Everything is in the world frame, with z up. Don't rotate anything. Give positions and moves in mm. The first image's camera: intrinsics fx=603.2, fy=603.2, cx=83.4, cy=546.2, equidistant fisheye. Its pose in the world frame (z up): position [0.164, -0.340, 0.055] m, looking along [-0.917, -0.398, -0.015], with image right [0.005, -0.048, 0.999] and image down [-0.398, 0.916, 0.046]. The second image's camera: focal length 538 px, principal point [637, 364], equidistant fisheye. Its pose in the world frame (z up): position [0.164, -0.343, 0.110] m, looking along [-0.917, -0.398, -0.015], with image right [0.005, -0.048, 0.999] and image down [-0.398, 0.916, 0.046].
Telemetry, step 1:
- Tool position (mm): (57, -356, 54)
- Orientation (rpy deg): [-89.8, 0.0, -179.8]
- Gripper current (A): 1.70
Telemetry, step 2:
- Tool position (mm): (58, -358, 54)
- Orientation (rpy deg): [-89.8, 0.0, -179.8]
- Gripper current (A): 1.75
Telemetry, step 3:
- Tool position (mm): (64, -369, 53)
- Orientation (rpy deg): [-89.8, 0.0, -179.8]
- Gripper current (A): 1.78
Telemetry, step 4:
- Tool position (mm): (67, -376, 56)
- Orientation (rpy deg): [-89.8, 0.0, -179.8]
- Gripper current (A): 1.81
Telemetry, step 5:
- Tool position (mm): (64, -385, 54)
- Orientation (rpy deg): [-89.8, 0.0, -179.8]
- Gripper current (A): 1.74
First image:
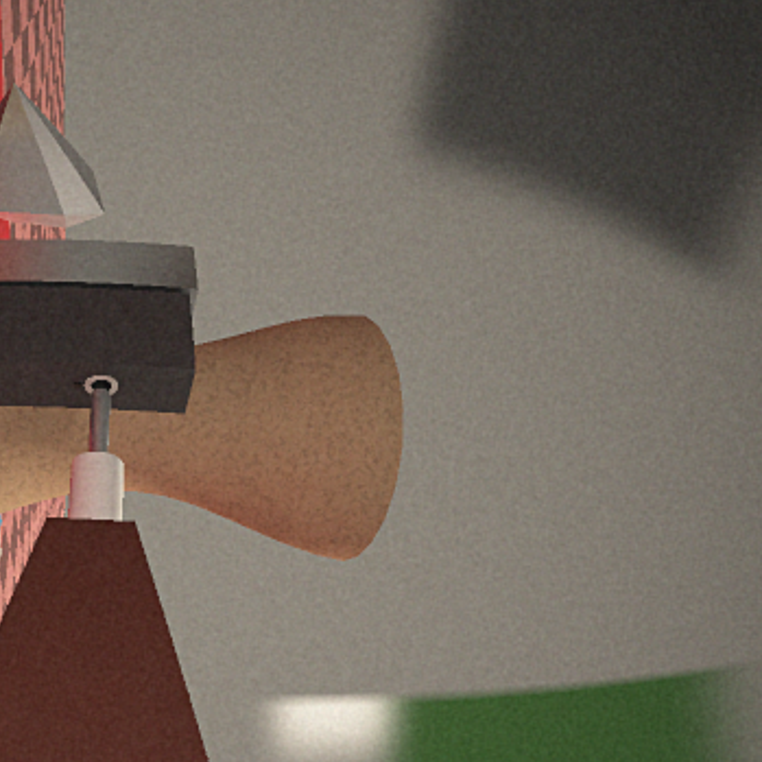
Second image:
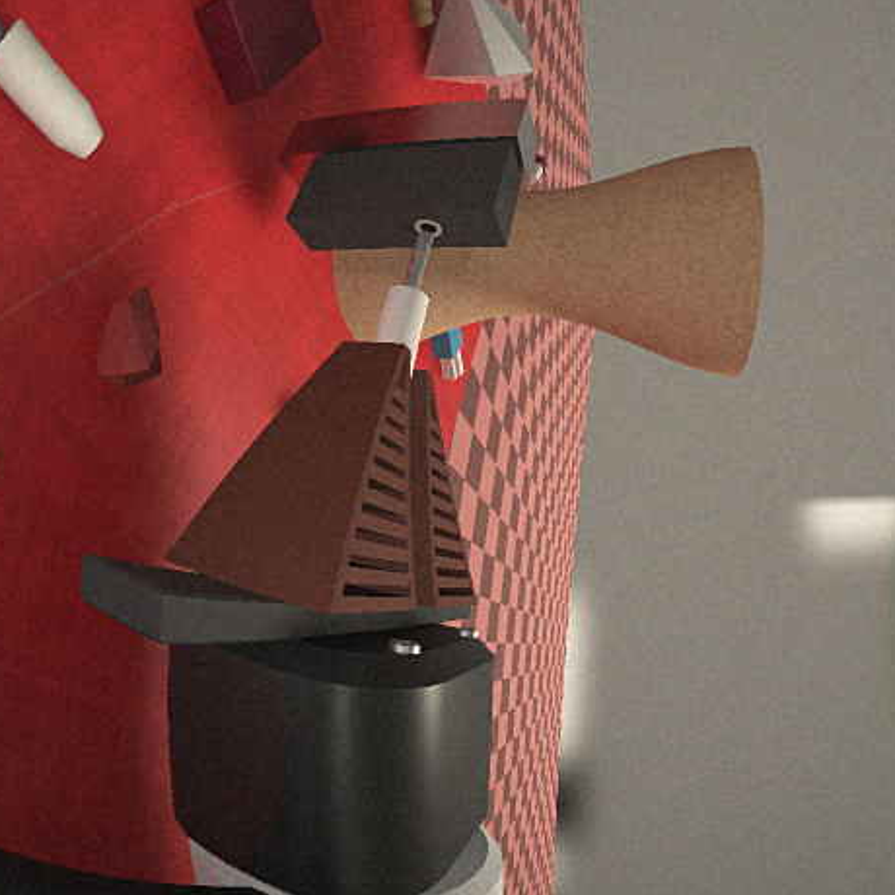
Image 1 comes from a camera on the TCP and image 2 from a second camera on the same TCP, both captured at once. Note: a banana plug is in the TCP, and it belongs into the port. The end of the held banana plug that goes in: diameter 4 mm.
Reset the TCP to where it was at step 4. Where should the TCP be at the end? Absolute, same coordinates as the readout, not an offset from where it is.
(67, -376, 56)
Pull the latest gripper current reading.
1.74 A
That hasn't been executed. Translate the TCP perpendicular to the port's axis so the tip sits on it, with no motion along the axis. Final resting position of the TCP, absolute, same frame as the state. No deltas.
(64, -385, 54)
